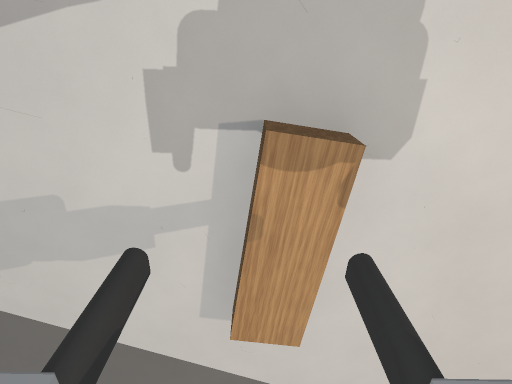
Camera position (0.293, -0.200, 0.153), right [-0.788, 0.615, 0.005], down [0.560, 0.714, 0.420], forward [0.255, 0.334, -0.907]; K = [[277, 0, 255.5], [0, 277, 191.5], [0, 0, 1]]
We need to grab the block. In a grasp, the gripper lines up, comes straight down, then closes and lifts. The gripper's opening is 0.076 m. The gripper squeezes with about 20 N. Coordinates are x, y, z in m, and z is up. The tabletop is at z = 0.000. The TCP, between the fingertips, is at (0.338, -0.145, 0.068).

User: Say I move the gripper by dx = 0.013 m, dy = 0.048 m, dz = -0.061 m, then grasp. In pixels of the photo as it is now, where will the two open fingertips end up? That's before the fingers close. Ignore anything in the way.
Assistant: (222, 259) and (338, 261)

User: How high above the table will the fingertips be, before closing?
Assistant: 0.007 m

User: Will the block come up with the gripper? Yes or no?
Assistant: Yes

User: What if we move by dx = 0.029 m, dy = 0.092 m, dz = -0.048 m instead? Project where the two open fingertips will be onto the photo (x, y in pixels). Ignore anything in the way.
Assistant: (245, 323) and (356, 325)

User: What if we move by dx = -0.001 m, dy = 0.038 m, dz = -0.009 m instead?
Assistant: (218, 300) and (382, 304)

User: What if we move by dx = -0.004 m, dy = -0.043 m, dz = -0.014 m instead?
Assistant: (86, 161) and (287, 167)

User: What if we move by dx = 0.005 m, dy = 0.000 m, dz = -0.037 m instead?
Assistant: (168, 220) and (316, 224)

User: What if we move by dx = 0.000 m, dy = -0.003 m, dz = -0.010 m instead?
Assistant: (153, 243) and (335, 248)

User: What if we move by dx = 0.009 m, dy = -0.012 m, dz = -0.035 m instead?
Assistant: (143, 210) and (297, 214)

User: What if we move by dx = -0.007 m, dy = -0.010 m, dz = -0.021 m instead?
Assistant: (161, 209) and (334, 214)
